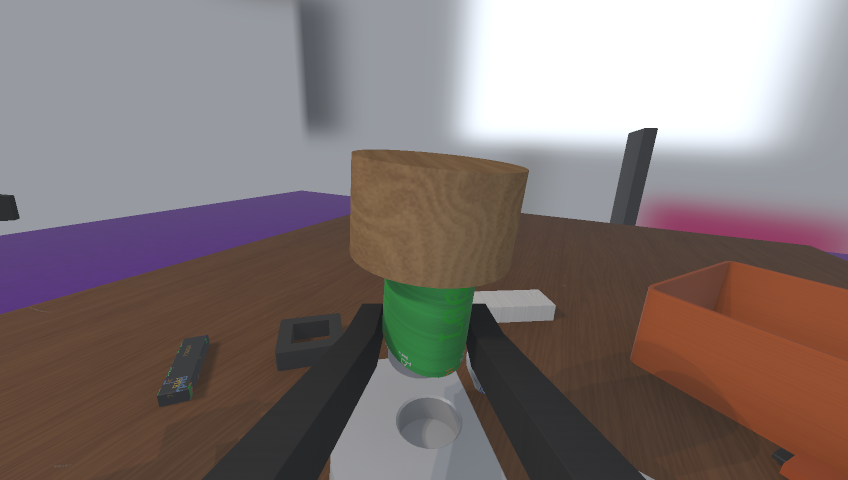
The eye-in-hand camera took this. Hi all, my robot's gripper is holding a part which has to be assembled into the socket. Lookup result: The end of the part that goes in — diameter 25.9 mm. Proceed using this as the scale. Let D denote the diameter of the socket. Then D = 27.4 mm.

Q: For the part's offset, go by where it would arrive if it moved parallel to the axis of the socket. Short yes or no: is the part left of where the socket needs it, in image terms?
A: Yes

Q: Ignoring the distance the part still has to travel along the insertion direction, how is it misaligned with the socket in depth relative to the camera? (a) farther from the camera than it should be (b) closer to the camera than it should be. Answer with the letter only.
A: a

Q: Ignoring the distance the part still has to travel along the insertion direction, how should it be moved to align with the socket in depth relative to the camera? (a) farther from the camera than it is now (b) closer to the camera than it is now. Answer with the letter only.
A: b

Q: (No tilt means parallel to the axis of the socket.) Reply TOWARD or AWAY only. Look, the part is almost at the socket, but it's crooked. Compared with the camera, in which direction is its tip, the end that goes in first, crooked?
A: AWAY

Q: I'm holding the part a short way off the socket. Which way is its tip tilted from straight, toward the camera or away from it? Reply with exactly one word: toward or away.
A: away

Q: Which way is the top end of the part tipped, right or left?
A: It's tipped right.

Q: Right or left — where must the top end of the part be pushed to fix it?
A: It must be pushed to the left.
